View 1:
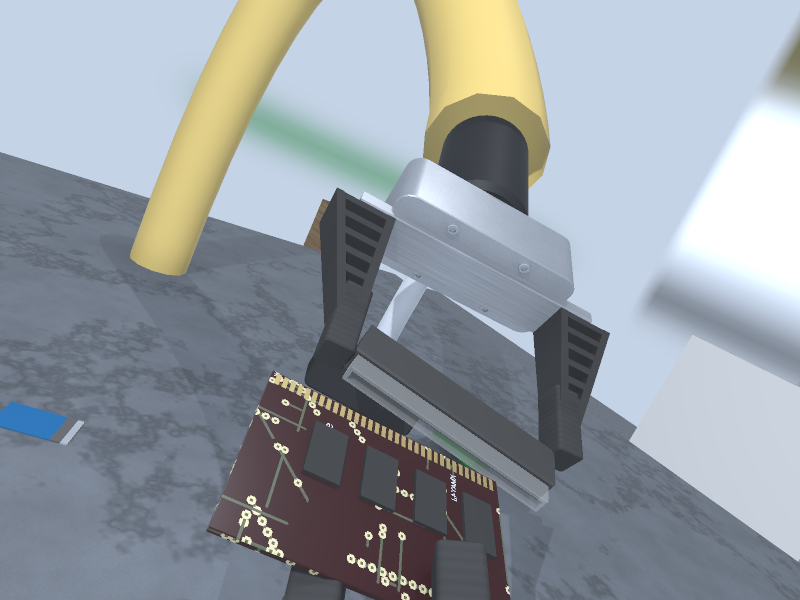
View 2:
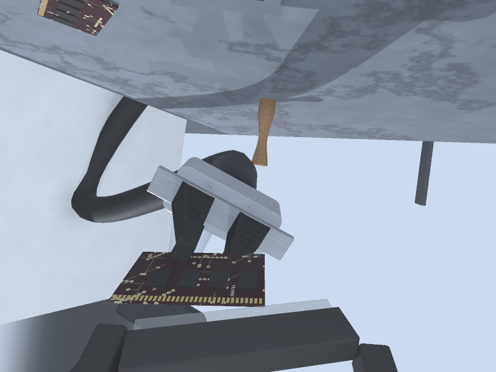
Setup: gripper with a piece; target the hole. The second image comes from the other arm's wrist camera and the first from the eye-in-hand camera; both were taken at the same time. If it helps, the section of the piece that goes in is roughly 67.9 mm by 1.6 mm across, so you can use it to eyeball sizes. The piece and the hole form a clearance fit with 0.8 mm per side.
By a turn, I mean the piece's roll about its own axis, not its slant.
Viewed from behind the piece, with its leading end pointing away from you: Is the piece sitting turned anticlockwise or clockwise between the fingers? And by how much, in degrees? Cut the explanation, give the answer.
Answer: clockwise, 29 degrees
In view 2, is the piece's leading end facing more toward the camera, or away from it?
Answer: toward
